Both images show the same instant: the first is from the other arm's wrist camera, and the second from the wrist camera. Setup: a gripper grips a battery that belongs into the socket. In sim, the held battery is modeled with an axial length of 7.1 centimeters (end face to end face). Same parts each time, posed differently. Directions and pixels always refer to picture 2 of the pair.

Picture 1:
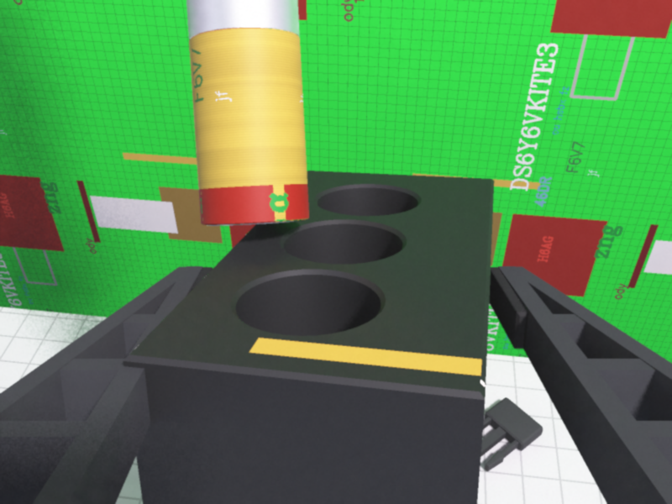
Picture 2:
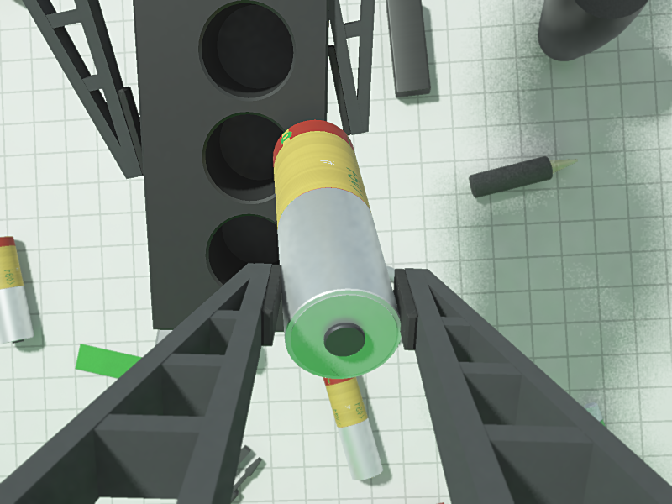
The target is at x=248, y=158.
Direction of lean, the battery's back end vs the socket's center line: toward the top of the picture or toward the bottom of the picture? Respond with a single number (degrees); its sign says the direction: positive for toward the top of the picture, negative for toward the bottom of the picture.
-16
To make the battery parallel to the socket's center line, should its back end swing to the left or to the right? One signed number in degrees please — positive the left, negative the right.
+5
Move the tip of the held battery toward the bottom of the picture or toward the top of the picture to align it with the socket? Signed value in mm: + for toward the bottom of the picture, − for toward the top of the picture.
+1.0

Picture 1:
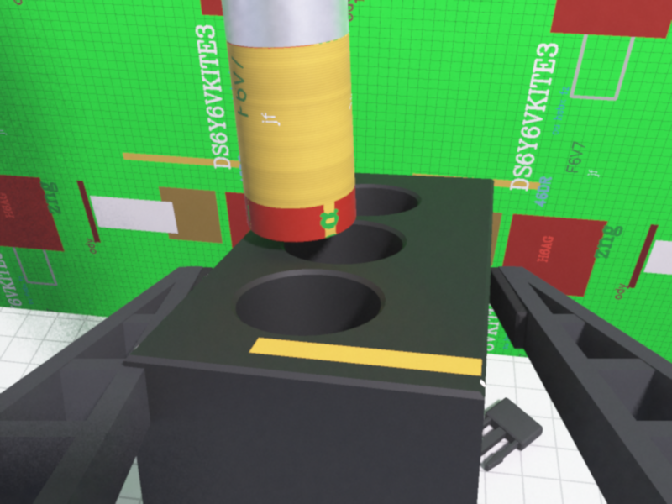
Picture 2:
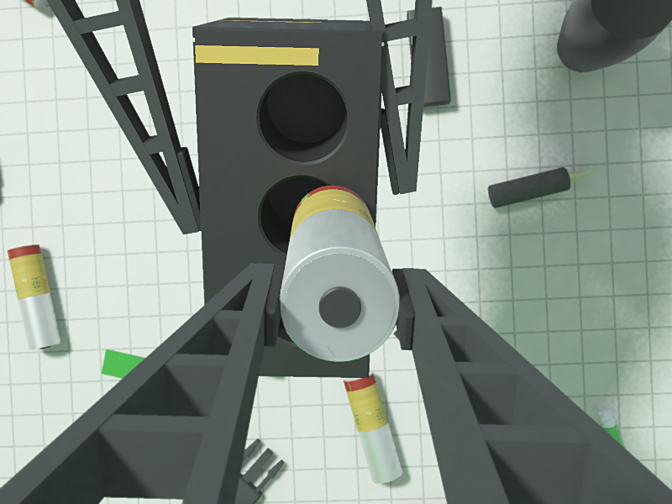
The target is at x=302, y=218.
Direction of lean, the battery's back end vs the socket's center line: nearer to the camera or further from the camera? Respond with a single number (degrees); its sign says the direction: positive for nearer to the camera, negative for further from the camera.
+6
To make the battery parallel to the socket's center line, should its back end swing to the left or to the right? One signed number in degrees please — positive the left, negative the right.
+1
